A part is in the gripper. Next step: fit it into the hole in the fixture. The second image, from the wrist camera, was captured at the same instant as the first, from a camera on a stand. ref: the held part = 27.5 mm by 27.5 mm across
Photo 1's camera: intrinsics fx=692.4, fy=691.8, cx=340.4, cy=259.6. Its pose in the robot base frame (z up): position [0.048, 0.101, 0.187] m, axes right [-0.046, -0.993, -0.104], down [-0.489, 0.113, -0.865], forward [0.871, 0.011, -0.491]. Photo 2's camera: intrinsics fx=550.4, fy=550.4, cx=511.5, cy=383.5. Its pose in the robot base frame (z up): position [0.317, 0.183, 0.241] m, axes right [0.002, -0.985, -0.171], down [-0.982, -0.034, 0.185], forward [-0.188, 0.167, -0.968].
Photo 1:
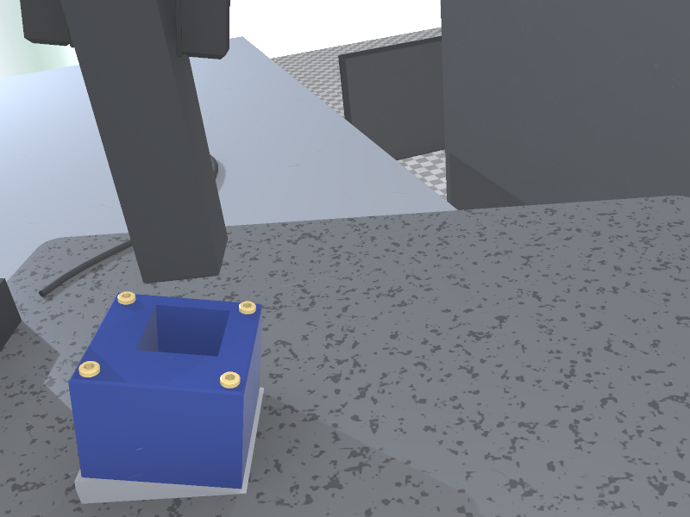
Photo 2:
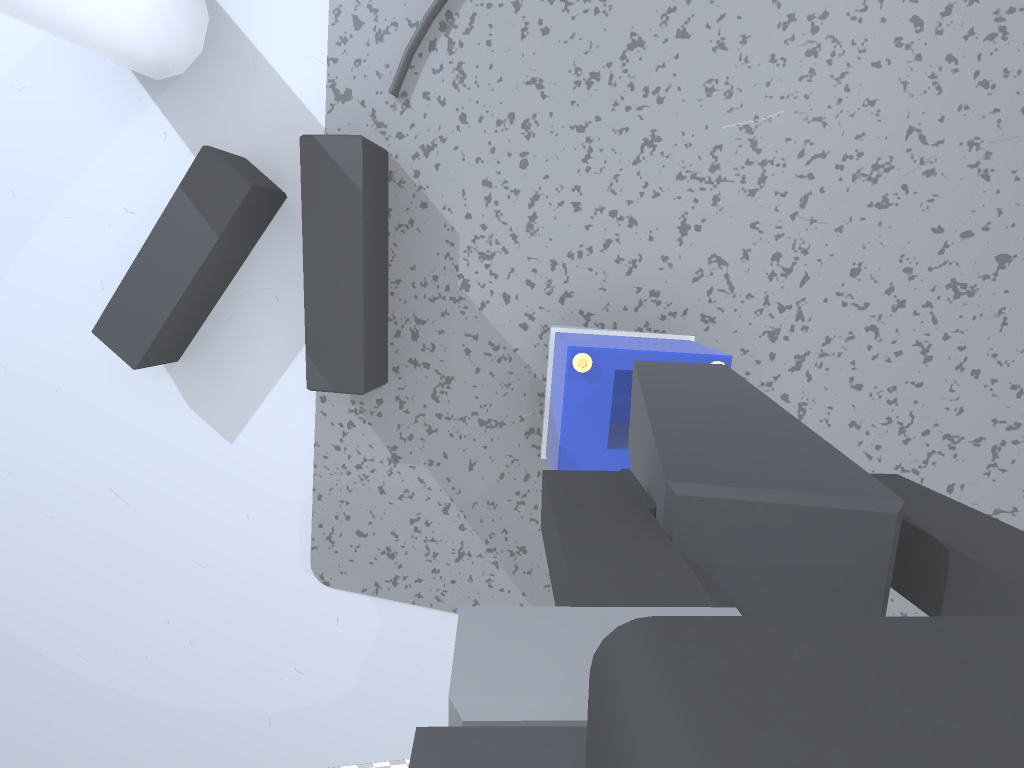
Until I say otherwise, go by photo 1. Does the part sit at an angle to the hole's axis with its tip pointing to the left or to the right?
right

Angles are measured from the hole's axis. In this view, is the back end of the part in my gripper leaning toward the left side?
Yes

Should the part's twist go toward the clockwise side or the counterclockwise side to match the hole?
clockwise

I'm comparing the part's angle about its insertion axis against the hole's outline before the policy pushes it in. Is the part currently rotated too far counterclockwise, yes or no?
Yes.

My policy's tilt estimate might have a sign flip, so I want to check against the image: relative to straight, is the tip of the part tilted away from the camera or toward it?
The tip is tilted toward the camera.

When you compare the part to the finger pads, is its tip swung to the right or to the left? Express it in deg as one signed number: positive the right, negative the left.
+12

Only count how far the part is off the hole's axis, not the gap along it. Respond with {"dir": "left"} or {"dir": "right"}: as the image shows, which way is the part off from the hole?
{"dir": "right"}

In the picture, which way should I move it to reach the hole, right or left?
left

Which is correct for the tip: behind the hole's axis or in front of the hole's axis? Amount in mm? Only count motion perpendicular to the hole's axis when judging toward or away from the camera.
behind, 8.6 mm

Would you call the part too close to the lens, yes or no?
No

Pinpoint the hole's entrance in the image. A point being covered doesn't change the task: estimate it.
x=185, y=329

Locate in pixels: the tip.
x=188, y=262

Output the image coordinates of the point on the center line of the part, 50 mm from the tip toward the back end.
x=156, y=135

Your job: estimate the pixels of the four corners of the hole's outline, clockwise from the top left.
x=155, y=304, x=230, y=310, x=217, y=356, x=135, y=350

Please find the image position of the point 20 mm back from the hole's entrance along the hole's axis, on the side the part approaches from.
x=184, y=285

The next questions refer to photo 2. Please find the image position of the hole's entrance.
x=651, y=412

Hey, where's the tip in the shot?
x=675, y=404

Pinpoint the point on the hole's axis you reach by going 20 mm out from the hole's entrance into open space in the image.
x=667, y=427

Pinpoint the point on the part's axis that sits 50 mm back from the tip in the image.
x=699, y=453

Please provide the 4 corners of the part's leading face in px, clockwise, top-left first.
x=637, y=363, x=720, y=367, x=713, y=445, x=632, y=440

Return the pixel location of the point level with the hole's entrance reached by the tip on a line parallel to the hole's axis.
x=654, y=388

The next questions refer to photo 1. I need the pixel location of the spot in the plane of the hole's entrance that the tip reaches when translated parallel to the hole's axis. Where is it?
x=189, y=316
